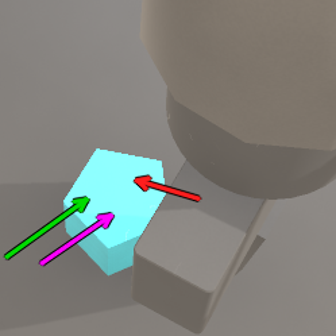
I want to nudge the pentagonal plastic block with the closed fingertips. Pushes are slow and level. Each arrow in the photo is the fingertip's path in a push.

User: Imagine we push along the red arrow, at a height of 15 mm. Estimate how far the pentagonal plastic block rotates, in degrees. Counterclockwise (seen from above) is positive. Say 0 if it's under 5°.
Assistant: 35
